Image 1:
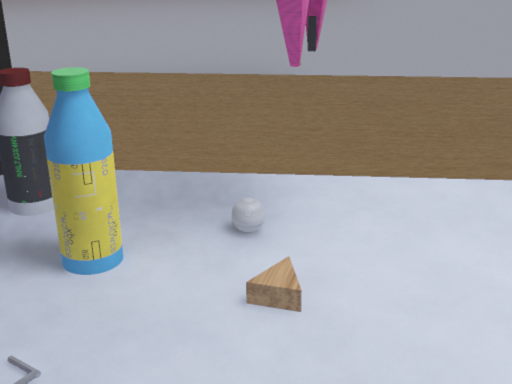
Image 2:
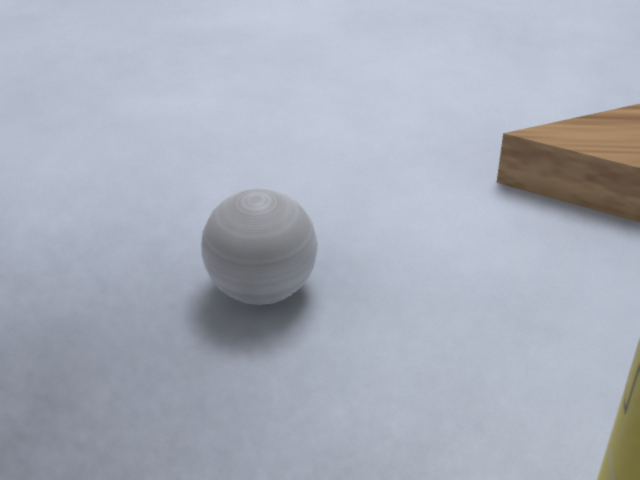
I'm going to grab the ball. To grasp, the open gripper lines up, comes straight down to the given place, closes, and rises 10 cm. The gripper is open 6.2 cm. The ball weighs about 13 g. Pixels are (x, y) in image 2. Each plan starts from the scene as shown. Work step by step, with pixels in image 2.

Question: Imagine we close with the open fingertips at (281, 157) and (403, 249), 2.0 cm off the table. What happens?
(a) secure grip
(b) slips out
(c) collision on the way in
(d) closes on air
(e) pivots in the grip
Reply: Way in: clear.
Between the pads: nothing. They close 0.9 cm to the side of it.
Answer: d

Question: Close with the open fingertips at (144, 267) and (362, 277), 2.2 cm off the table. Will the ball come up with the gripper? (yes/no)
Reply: Way in: clear.
The fingers overlap it by 0.7 cm from their tips.
They meet a corner or a slope.
That's too steep for friction to hold.
Answer: no
